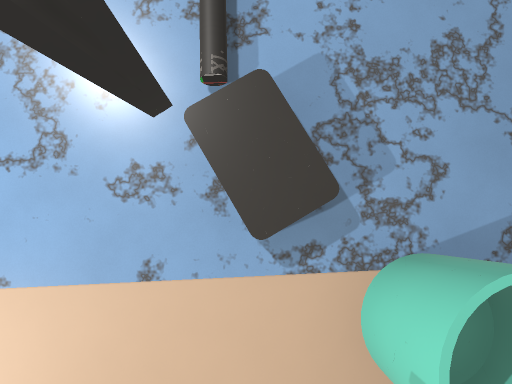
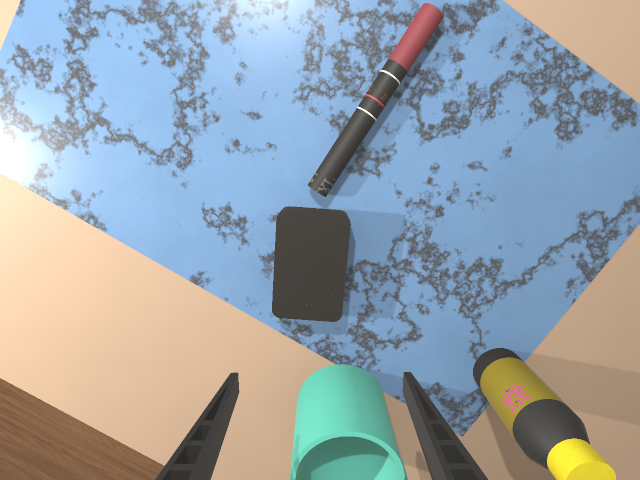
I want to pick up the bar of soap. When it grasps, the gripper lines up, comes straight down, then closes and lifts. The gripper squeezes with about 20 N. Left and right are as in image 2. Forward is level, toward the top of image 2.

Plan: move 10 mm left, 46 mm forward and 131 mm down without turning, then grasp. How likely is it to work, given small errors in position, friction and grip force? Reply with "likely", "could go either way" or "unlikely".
could go either way

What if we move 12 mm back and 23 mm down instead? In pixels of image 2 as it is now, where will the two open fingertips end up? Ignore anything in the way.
(250, 375) and (390, 374)

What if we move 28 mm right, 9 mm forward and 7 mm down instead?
(309, 352) and (468, 351)
